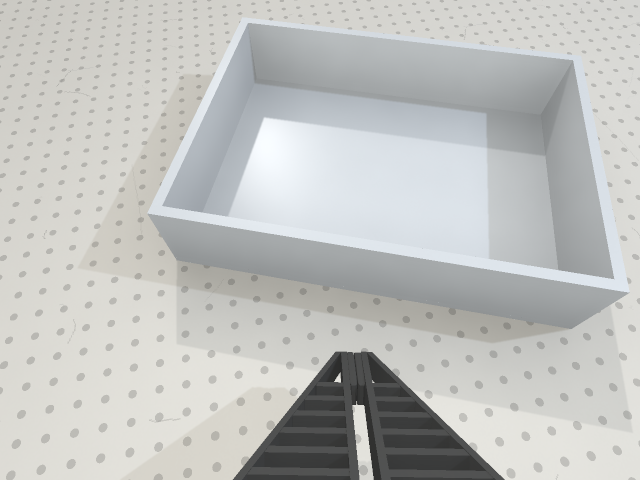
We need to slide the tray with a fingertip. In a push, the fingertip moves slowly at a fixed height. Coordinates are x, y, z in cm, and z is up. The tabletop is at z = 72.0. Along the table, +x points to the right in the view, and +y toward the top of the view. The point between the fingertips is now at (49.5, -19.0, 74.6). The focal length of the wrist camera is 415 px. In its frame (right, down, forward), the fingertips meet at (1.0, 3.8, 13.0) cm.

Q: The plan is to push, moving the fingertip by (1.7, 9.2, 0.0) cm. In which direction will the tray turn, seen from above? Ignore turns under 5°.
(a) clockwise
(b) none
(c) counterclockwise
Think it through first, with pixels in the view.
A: The push goes from (353, 361) to (384, 142).
In the view, it goes mostly up.
The center of mass is at (384, 163). Projected to the push's height, it's at (389, 141).
The push's line passes through the center of mass.
Pushing up, through the center of mass, slides it with almost no turn.
Answer: b
